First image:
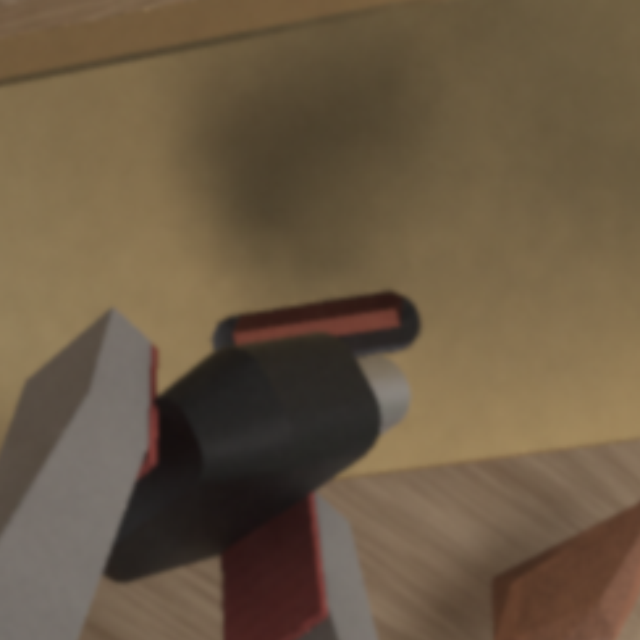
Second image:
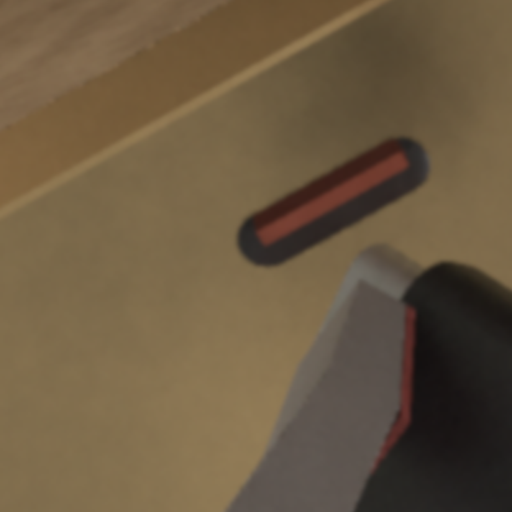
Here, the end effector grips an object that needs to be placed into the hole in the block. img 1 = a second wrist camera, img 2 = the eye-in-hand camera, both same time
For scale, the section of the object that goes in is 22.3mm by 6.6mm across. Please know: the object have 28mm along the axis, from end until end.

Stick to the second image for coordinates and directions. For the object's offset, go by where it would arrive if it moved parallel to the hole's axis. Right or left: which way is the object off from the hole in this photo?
It's off to the left.
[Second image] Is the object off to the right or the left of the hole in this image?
The left
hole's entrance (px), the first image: x=314, y=333
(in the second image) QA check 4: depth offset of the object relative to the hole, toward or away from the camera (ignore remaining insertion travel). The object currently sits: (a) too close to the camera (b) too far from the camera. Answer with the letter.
b
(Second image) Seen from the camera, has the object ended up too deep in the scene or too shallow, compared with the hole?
Too deep
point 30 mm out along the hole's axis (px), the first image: x=280, y=468
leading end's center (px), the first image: x=324, y=433
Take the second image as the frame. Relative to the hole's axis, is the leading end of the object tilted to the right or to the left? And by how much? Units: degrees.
left, 32°
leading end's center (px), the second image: x=333, y=345
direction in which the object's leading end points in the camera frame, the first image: [0.65, -0.05, 0.76]
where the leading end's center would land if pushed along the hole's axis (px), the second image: x=304, y=221
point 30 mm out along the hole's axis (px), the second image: x=373, y=354
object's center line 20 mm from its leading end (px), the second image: x=481, y=451
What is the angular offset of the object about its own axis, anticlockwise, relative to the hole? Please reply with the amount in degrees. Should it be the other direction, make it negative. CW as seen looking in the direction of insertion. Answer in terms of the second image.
29
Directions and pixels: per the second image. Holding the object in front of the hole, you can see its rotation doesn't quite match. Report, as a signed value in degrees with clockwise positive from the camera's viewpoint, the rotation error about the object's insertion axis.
-29 degrees
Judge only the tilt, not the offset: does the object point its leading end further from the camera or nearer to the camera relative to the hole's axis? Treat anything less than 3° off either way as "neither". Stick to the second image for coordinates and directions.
nearer
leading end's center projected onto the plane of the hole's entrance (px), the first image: x=348, y=325
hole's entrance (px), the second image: x=333, y=202
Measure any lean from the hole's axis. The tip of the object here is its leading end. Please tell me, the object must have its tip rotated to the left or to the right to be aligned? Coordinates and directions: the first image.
To the left.
